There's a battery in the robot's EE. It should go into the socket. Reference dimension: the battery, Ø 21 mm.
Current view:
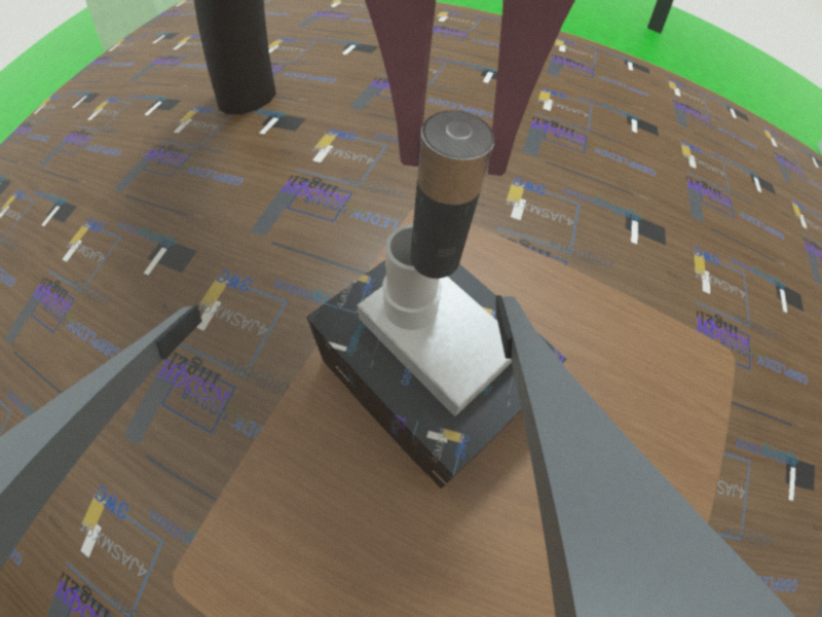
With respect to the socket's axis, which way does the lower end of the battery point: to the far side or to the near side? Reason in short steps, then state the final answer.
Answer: If it were straight, the battery would be seen about 37° from end-on
It's seen about 31° from end-on
Its rear end leans 37 - 31 = 6° to the near side, so its lower end points to the far side
So: Far side
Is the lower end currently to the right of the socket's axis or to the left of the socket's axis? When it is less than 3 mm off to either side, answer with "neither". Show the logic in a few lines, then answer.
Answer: Lower end at (435, 257), socket at (415, 246)
Gap along the axis ≈ 2.8 mm
Pushed straight in, it lands at (434, 261)
Its miss has a component of 21.0 px right
Scale that way ≈ 2.35 px/mm
Offset = 21.0 / 2.35 = 8.9 mm
So: Right
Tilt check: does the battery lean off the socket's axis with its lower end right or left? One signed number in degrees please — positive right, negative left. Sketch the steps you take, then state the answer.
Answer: Lower end at (435, 257)
50 mm back along its center line: (450, 177)
If it were straight, that would be at (447, 166)
The difference has a component of 3.7 px right
At about 3.1 px/mm, that's 3.7 / 3.1 = 1.2 mm
Its rear end leans asin(1.2 / 50) = 1° that way, so its lower end points left
So: -1
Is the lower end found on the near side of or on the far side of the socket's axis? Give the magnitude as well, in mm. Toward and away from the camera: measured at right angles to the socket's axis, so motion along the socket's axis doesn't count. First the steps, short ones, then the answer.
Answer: Lower end at (435, 257), socket at (415, 246)
Gap along the axis ≈ 2.8 mm
Pushed straight in, it lands at (434, 261)
Its miss has a component of 12.7 px to the near side
Scale that way ≈ 1.86 px/mm
Offset = 12.7 / 1.86 = 6.8 mm
So: Near side, 6.8 mm
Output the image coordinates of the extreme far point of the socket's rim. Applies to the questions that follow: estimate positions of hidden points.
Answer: (417, 227)
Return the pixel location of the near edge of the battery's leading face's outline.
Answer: (433, 279)
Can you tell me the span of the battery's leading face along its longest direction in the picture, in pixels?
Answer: 50 px
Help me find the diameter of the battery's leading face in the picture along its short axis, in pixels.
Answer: 43 px
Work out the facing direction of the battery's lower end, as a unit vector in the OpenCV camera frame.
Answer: [-0.05, 0.40, 0.92]
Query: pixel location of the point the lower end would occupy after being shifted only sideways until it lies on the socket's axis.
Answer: (415, 242)
